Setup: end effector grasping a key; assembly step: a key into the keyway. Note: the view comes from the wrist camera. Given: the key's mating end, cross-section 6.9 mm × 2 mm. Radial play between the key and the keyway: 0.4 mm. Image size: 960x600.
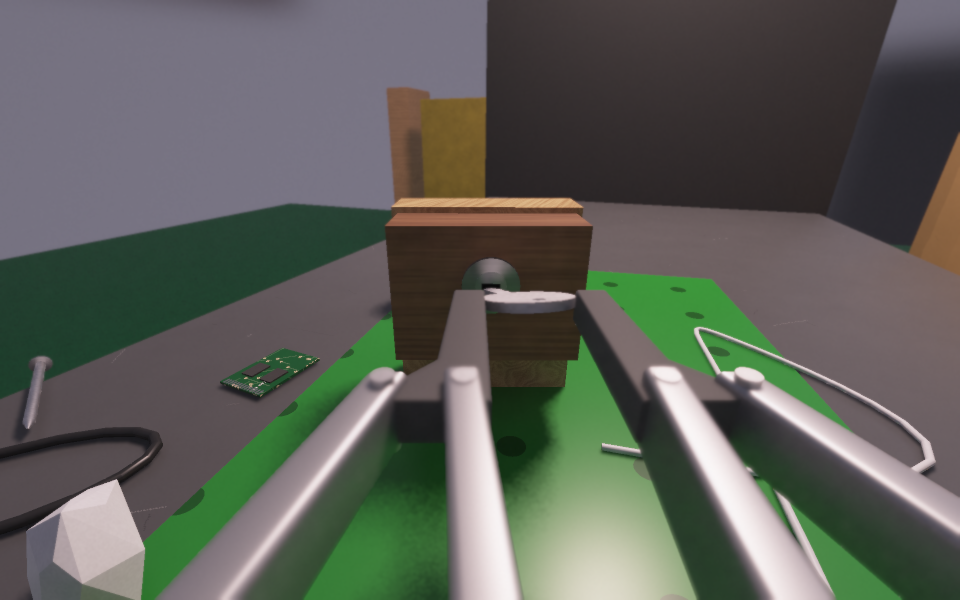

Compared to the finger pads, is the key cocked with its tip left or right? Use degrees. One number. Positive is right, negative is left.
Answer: -15.4
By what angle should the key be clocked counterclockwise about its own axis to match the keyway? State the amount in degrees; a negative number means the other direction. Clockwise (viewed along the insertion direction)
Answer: 0.0
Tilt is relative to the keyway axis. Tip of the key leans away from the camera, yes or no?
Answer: Yes
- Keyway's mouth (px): (490, 286)
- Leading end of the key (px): (489, 290)
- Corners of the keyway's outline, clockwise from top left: (481, 283), (500, 283), (500, 290), (481, 290)
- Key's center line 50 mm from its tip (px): (543, 305)
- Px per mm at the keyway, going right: 2.5
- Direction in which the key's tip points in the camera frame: [-0.27, -0.11, 0.96]
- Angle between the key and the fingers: 23.0°
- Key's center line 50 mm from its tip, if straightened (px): (494, 352)
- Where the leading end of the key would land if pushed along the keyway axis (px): (489, 287)
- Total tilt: 22.1°
